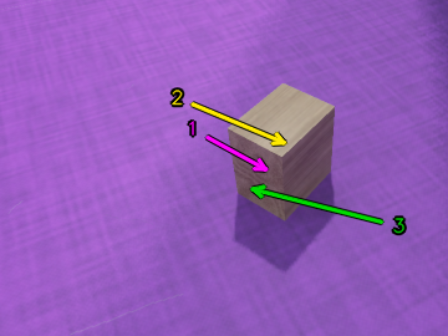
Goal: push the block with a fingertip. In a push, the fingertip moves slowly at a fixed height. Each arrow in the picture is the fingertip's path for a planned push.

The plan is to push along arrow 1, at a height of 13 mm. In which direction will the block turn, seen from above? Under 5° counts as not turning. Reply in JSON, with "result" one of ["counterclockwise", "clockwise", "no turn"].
{"result": "counterclockwise"}
